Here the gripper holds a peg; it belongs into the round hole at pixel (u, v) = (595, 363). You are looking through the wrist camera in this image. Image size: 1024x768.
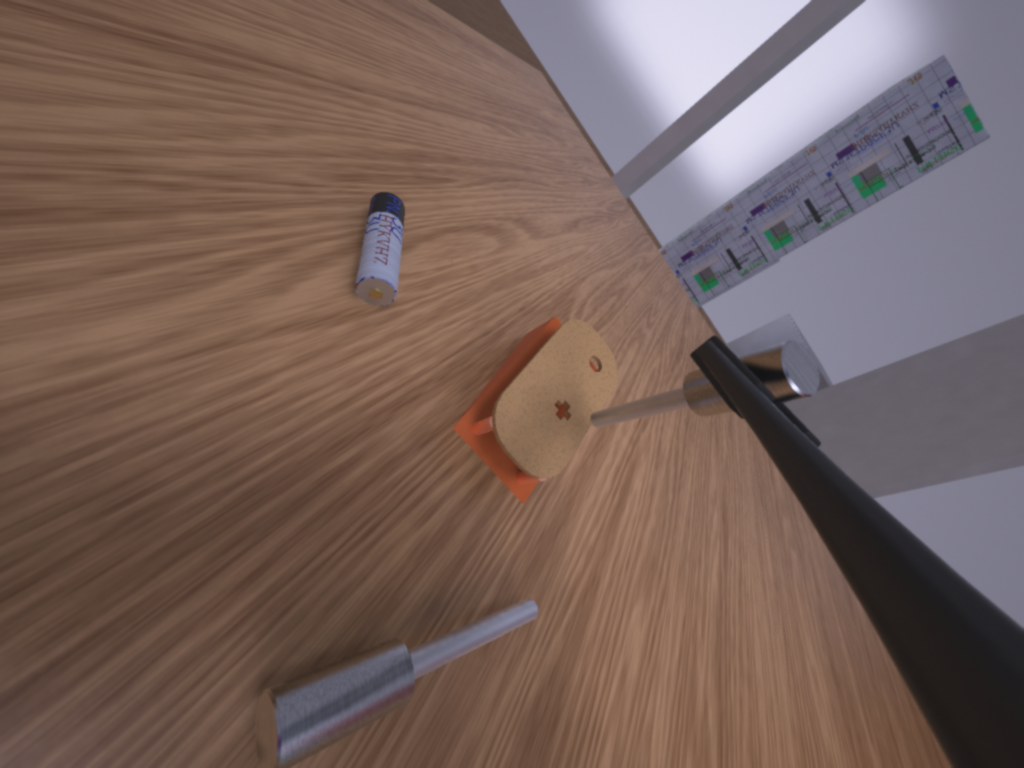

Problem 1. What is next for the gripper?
Tilt the peg's tail end 9 deg away from the viewer, pivoting on its tip. Shift the peg 22.1 mm toward the top of the picture and 22.3 mm away from the viewer. Then push it straight in.
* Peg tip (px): (596, 419)
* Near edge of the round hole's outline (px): (590, 365)
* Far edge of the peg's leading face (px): (602, 417)
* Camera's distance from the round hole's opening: 18.3 cm
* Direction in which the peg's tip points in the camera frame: [-0.43, 0.23, 0.87]
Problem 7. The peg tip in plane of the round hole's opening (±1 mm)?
No
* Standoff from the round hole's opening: 9.1 mm
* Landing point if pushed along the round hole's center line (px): (580, 424)
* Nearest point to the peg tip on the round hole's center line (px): (610, 357)
